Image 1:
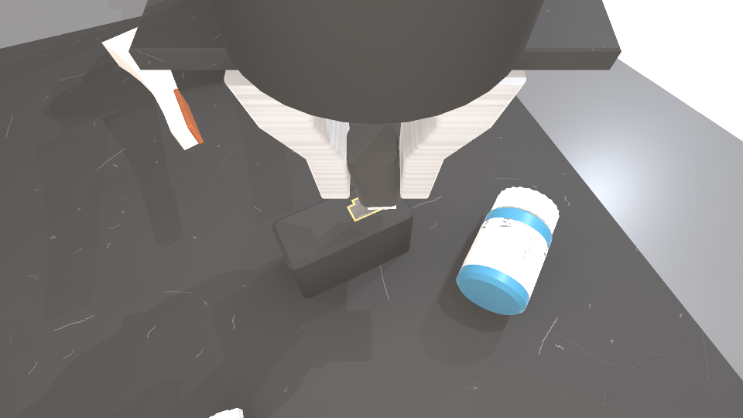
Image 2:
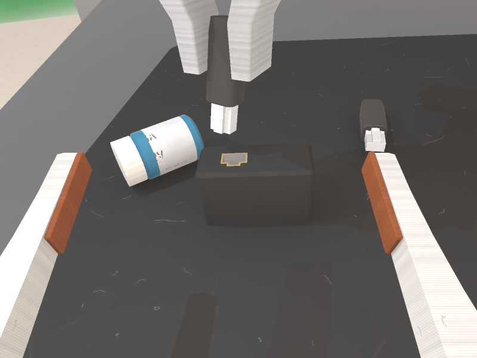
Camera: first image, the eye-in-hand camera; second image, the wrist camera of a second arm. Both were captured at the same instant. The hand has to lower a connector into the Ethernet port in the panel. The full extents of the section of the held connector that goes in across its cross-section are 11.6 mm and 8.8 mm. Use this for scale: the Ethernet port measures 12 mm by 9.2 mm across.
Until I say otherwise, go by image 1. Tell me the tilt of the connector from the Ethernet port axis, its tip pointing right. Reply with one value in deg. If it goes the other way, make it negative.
+4
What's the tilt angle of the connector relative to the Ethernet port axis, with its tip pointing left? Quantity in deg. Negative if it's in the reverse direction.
-4
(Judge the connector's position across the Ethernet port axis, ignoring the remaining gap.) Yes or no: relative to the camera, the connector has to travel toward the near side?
No
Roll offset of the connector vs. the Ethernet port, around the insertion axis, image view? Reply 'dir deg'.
cw 27
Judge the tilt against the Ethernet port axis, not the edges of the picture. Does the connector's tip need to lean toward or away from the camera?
It needs to lean toward the camera.
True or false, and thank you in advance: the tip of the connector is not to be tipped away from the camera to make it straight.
True
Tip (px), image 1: (382, 201)
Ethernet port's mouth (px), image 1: (364, 208)
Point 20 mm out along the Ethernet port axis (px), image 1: (362, 182)
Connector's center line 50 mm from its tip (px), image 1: (372, 149)
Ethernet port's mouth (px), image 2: (234, 158)
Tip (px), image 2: (223, 129)
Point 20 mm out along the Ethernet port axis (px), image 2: (230, 125)
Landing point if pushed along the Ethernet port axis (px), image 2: (226, 149)
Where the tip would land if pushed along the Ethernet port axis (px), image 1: (382, 217)
